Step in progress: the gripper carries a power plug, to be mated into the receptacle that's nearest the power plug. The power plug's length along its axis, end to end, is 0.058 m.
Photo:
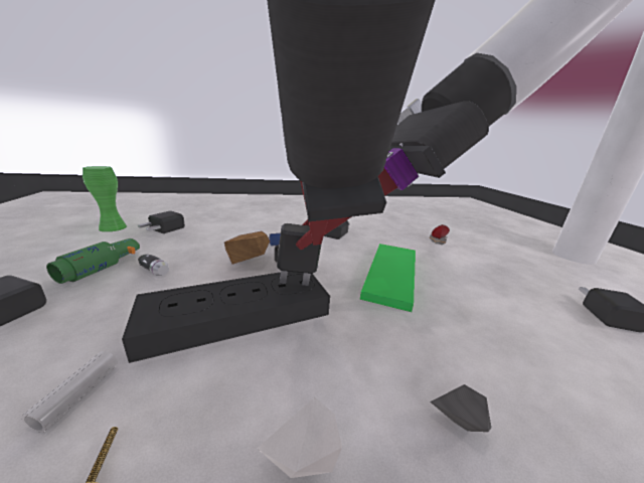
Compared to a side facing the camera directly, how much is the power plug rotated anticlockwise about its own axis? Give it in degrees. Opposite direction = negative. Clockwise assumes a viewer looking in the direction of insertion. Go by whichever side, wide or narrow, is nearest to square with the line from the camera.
+5
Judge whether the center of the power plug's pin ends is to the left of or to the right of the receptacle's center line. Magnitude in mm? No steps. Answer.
Right, 1.1 mm
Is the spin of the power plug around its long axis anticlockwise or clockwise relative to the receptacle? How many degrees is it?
Clockwise, 18 deg
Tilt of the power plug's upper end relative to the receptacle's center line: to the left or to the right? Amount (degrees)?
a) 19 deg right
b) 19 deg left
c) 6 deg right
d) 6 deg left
c
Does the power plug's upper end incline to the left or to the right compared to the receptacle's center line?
Right
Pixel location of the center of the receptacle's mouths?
[292, 283]
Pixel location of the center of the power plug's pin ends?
[293, 283]
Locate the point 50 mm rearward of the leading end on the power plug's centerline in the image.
[301, 236]
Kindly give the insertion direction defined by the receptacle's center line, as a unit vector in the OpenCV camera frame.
[-0.06, 0.92, 0.38]
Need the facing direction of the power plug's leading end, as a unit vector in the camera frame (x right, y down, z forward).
[-0.17, 0.92, 0.35]
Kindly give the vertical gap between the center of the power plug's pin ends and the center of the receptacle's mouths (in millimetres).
3.1 mm
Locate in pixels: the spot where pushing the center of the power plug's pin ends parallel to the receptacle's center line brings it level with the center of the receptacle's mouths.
[293, 286]
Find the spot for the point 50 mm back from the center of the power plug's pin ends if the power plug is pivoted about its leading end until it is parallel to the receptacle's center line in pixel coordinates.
[295, 236]
